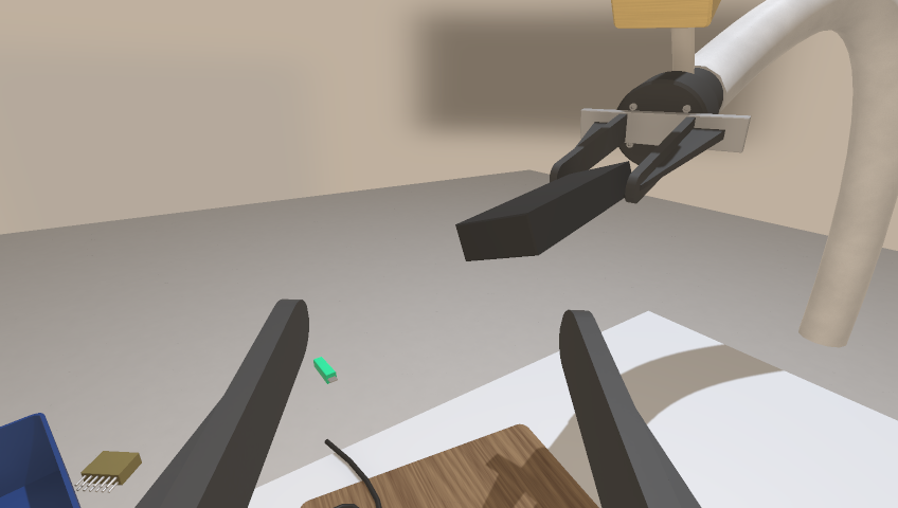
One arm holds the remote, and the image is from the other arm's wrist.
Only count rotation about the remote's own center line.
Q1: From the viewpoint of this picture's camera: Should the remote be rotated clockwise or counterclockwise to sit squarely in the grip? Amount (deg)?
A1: 19° clockwise
